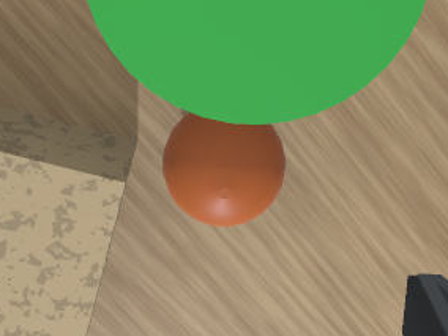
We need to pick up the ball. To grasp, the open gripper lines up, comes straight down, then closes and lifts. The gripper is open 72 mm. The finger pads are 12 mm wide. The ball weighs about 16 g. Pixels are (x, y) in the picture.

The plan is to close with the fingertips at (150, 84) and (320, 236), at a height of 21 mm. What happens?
It's held firmly, and lifts cleanly.
